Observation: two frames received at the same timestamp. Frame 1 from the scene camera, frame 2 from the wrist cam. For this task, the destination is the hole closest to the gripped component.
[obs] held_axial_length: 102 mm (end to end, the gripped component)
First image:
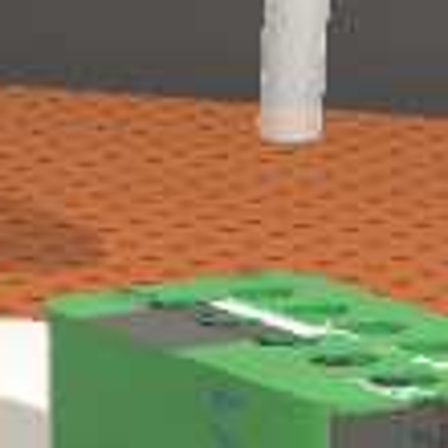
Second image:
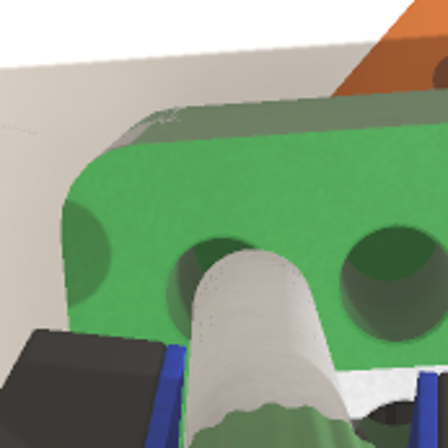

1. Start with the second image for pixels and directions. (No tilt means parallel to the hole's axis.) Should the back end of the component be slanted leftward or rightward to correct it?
It should be slanted leftward.

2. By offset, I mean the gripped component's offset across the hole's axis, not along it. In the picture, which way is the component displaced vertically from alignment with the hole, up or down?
Up

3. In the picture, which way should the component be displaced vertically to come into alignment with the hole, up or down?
Down

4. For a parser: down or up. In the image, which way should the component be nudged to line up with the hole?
down

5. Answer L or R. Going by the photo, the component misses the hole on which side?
R

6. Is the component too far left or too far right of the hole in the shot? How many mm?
Right, 4.3 mm

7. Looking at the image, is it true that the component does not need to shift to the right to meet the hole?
Yes
